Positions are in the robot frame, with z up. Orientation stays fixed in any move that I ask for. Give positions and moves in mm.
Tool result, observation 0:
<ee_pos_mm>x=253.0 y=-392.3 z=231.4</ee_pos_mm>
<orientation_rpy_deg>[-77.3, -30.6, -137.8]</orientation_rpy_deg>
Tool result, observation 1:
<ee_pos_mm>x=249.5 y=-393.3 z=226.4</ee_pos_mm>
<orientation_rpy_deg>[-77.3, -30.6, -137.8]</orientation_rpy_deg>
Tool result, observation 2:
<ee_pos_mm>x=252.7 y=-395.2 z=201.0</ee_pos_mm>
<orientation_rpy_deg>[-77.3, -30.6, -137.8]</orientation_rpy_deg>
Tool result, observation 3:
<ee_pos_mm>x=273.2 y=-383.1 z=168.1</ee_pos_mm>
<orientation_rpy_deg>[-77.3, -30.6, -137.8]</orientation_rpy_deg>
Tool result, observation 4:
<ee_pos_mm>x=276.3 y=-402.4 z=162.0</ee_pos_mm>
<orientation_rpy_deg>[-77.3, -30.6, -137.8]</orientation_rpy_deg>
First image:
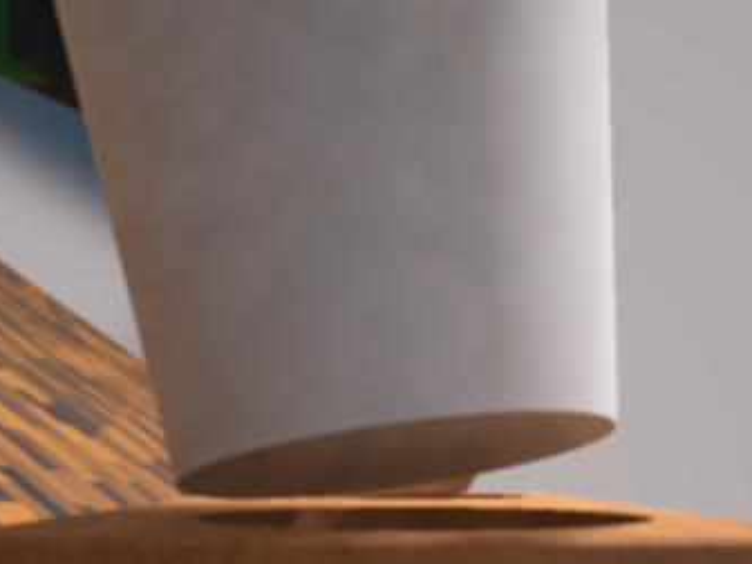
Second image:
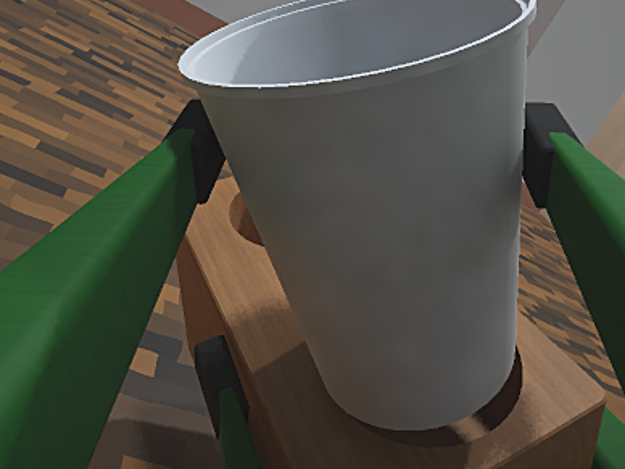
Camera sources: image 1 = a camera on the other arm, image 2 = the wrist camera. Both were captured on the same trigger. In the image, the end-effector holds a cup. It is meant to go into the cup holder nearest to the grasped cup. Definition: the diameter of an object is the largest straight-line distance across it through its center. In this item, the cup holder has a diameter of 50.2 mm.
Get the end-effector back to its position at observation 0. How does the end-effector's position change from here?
x=-23.3 y=10.1 z=69.4
